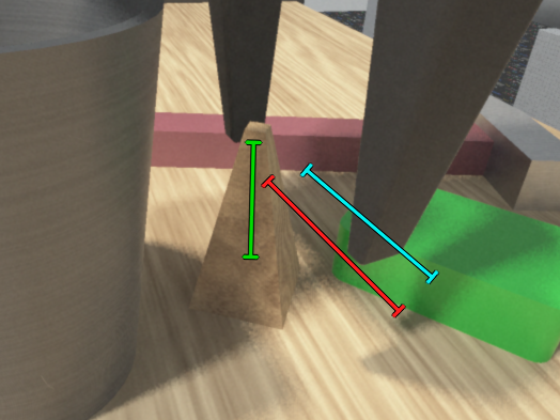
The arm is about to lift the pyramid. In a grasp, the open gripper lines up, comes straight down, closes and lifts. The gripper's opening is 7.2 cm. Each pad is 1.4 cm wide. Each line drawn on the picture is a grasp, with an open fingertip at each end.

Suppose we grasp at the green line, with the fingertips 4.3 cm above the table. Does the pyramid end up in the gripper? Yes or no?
Yes
